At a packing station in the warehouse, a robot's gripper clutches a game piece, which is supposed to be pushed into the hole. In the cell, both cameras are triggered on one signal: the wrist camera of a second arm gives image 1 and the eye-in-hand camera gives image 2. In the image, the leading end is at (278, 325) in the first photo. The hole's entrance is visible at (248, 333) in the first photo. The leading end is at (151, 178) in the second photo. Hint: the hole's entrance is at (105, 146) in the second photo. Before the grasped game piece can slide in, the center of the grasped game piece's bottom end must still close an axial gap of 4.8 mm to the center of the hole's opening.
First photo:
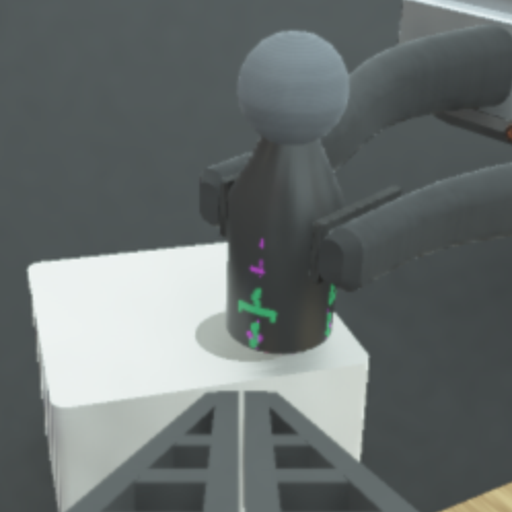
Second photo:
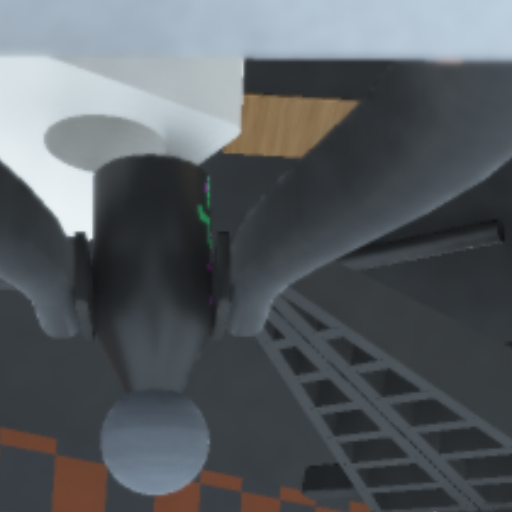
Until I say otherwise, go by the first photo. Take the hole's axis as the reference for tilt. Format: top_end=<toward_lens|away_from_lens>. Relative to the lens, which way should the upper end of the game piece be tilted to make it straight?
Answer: top_end=away_from_lens
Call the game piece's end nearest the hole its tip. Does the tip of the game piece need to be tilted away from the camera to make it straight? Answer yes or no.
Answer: no
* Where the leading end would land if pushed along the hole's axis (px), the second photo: (152, 150)
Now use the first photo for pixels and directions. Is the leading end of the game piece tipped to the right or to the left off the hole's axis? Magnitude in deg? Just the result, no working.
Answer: 1° left
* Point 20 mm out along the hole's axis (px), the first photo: (250, 233)
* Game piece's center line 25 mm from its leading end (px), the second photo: (153, 330)
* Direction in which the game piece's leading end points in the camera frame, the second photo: [-0.02, -0.99, 0.12]
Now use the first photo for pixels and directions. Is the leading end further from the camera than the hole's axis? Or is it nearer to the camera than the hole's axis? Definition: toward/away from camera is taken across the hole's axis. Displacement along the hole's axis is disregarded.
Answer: Nearer
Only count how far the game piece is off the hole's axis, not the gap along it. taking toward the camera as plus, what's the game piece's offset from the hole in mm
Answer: +5.3 mm
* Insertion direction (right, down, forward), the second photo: [0.04, -0.99, 0.16]
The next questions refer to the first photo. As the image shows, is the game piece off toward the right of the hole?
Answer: Yes
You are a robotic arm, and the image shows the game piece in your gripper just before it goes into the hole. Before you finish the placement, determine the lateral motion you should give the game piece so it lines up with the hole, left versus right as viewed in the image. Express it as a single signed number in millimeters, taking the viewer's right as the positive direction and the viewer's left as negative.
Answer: -5.3 mm
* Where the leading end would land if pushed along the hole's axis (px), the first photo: (277, 349)
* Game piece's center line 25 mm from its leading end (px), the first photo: (286, 195)
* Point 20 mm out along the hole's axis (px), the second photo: (97, 265)
